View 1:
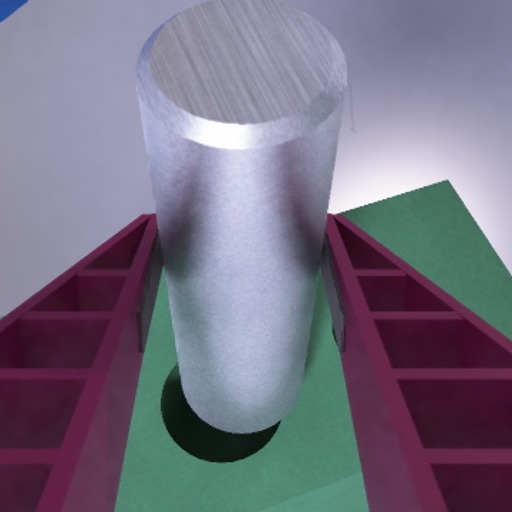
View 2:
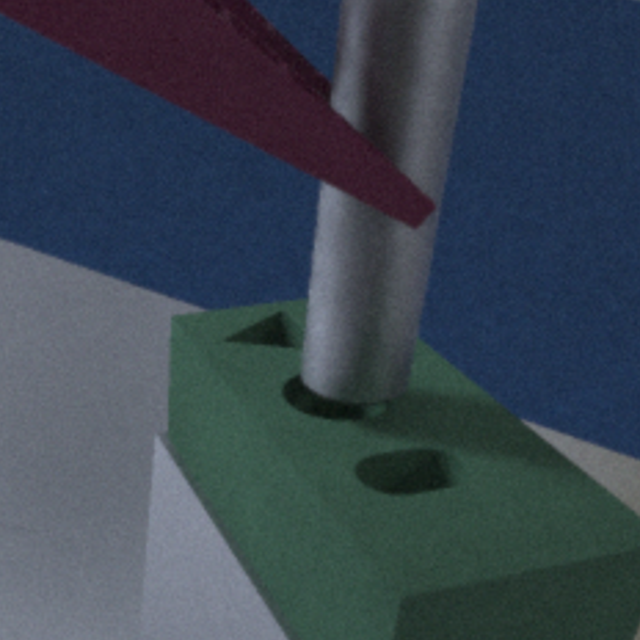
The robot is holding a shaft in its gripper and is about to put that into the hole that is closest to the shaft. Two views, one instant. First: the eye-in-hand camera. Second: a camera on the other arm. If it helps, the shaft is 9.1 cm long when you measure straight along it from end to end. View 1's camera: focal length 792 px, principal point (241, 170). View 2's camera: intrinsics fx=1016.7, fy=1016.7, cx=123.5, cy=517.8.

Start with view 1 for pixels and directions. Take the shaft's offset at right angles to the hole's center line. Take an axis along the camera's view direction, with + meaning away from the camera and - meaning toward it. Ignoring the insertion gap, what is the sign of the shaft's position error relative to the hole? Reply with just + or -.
+

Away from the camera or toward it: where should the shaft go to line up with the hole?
Toward it

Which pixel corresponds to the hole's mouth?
(222, 400)

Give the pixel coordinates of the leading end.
(241, 376)

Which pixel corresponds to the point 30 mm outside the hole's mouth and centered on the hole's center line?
(219, 335)

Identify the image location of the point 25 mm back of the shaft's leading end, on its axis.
(241, 320)

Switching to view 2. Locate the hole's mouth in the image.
(335, 394)

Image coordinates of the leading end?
(353, 384)

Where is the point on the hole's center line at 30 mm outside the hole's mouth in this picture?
(351, 275)

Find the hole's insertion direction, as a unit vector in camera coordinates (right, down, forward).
[0.00, 0.82, 0.58]

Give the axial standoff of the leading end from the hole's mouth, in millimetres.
5.0

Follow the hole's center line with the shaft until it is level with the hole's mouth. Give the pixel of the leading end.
(350, 402)

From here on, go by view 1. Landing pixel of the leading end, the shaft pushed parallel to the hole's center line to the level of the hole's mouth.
(241, 386)

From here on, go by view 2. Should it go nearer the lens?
No
